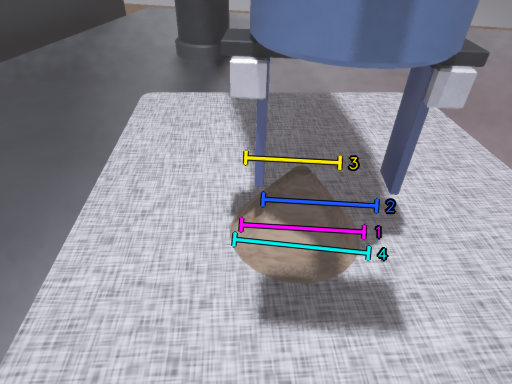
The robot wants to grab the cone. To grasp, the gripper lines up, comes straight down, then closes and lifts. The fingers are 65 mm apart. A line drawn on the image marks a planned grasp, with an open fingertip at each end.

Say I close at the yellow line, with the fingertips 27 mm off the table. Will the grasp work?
No.
